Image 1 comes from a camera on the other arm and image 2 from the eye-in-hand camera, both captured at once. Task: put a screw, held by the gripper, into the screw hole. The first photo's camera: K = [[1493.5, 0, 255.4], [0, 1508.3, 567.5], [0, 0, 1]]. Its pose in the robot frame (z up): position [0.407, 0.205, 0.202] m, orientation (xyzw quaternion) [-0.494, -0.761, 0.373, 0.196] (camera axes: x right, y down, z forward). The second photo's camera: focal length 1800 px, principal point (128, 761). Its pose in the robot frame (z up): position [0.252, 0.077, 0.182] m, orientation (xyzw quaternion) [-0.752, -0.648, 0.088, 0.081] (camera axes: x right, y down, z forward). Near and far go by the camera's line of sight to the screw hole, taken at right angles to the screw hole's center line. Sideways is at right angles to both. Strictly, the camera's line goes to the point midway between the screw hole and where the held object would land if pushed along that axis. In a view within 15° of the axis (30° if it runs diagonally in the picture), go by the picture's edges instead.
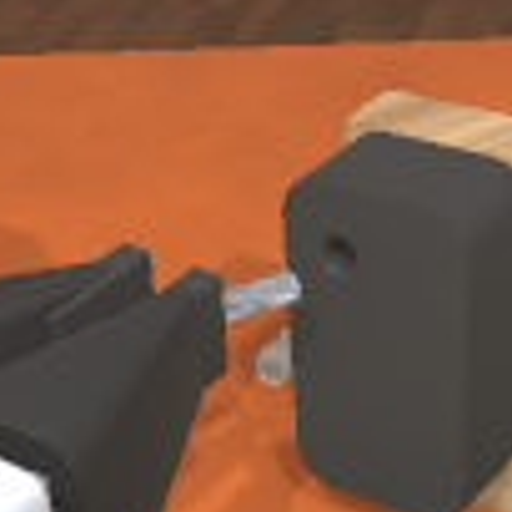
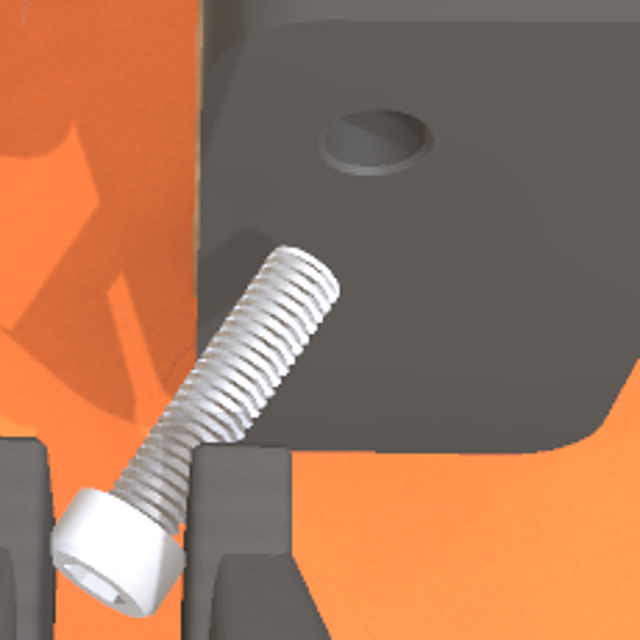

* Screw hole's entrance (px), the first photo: (339, 256)
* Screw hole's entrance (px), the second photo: (375, 143)
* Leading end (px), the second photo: (306, 271)
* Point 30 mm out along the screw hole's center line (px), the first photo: (243, 331)
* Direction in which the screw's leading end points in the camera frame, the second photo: [0.55, -0.82, 0.15]
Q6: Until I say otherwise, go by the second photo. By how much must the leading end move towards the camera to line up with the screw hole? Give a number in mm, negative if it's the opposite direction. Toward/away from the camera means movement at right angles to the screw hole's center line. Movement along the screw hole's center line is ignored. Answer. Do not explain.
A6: 2.7
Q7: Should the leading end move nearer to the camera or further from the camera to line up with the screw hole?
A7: Nearer
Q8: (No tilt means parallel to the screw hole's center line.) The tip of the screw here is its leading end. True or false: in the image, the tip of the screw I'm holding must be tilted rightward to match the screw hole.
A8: False
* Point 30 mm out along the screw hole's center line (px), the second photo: (376, 535)
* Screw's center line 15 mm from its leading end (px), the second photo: (195, 436)
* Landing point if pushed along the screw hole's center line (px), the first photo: (319, 265)
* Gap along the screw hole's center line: 8.5 mm
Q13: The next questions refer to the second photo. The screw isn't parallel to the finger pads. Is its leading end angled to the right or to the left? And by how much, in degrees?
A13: 31.4° right
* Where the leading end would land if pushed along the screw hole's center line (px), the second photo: (307, 167)
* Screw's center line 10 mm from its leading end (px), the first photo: (243, 301)
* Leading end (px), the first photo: (293, 285)
